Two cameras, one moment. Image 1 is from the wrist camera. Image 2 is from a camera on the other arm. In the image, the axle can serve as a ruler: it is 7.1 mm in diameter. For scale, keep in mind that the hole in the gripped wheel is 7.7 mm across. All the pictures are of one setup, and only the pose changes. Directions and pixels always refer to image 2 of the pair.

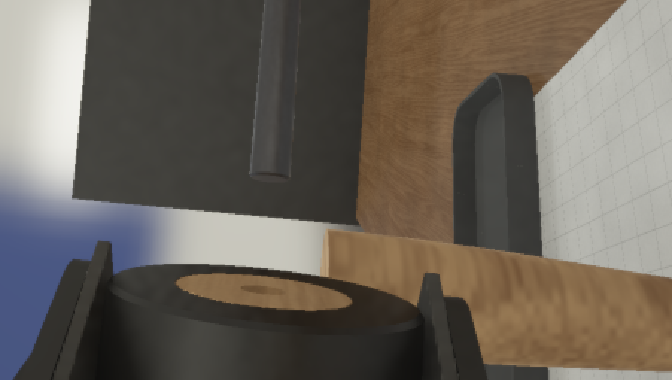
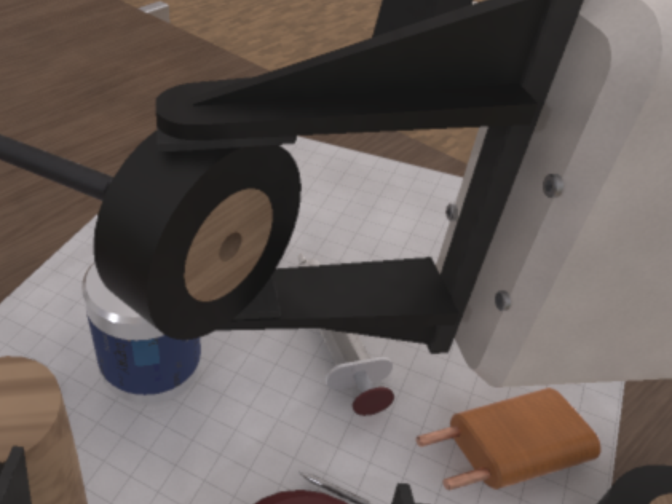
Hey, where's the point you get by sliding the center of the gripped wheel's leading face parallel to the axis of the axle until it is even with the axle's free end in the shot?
(116, 189)

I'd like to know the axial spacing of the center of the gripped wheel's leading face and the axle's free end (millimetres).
18.5 mm

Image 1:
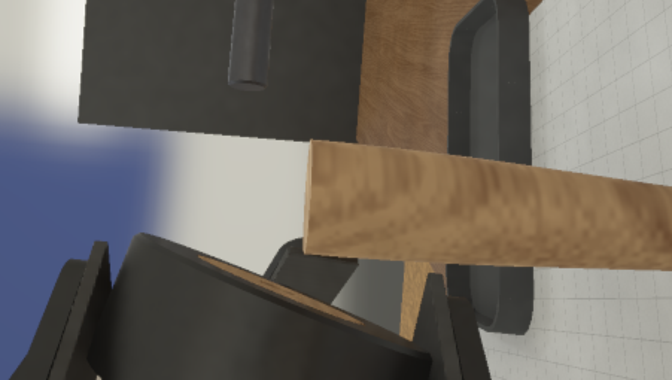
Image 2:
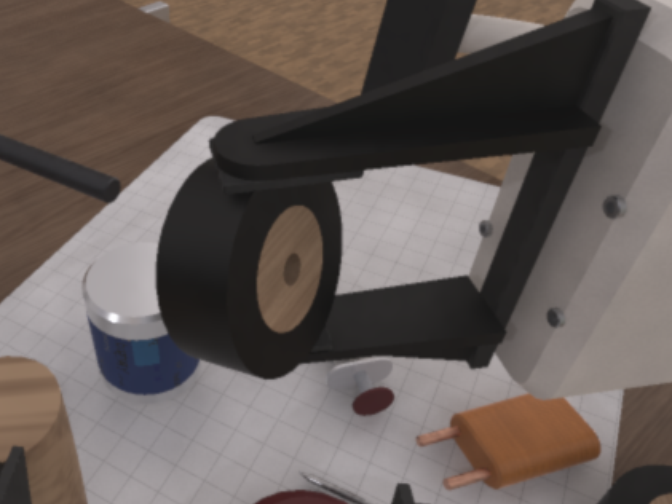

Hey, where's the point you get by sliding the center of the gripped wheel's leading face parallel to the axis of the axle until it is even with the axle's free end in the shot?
(117, 214)

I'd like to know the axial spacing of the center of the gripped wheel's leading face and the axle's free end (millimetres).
33.3 mm

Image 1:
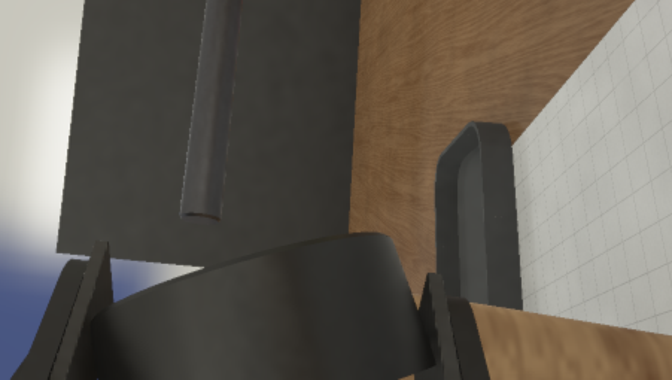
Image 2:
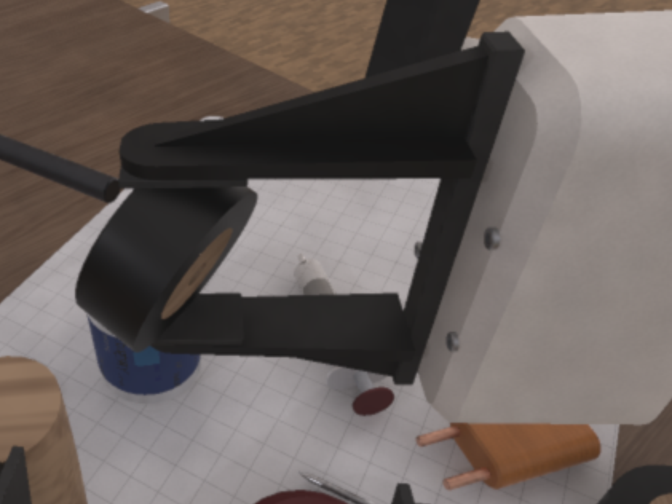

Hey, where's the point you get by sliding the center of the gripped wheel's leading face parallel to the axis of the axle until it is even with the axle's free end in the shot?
(112, 218)

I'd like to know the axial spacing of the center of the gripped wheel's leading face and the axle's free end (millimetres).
8.9 mm

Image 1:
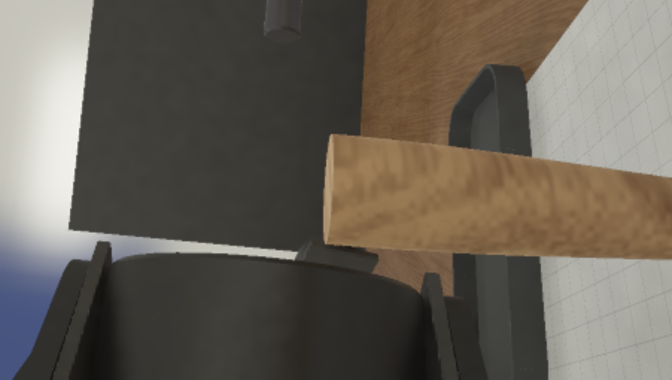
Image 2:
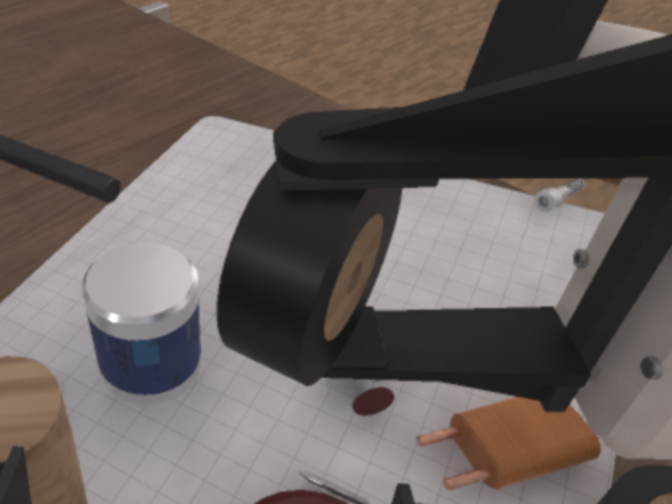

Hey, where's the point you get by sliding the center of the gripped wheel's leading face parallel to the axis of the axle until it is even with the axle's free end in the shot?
(117, 187)

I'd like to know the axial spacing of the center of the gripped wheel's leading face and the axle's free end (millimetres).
46.4 mm

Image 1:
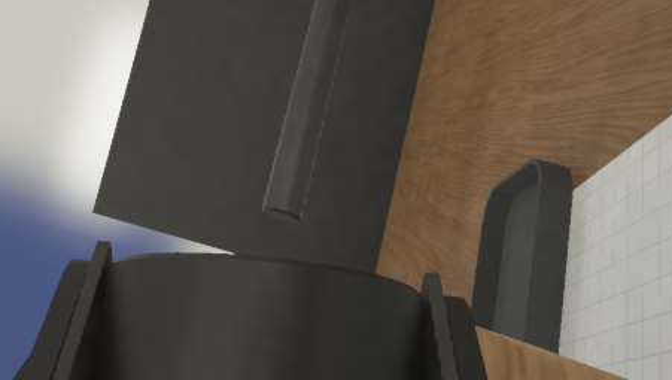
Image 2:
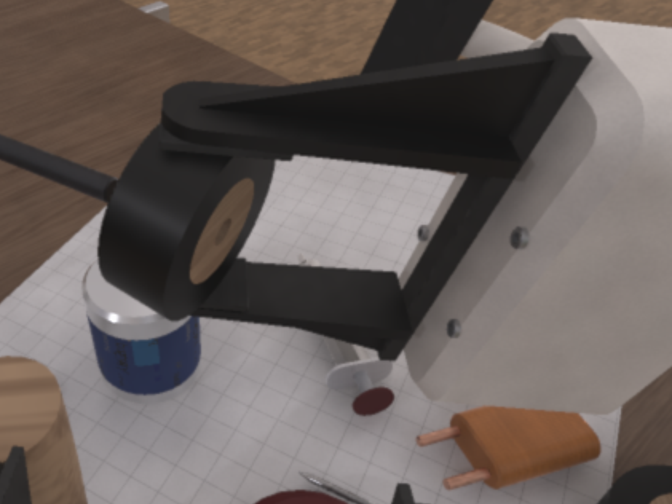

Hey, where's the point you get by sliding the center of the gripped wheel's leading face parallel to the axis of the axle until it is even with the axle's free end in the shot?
(122, 183)

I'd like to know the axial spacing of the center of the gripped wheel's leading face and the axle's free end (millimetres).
12.0 mm

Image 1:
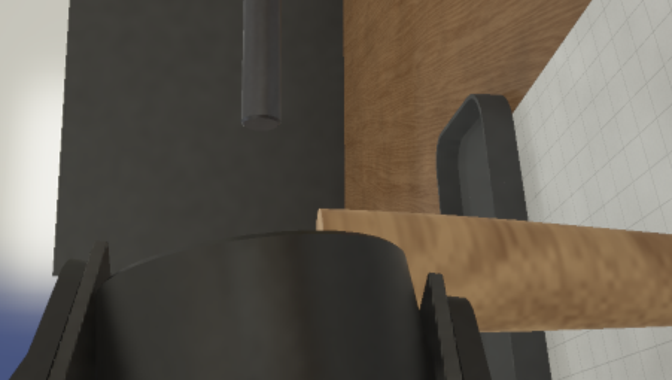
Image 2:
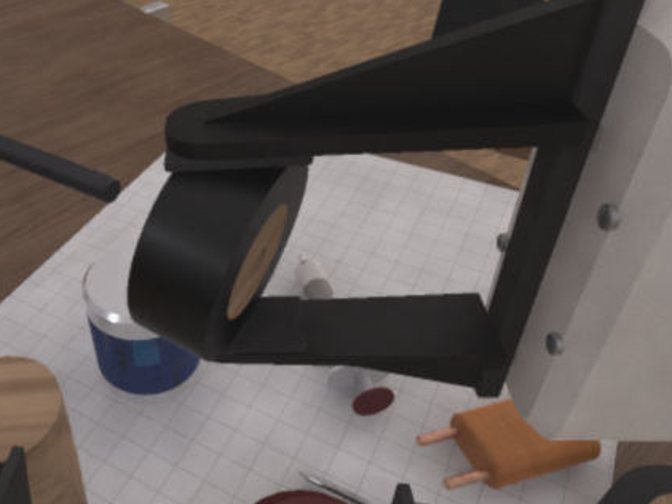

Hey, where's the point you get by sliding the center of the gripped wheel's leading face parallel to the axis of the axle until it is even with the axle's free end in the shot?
(102, 195)

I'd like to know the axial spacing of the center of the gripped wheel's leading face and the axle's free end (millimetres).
25.7 mm
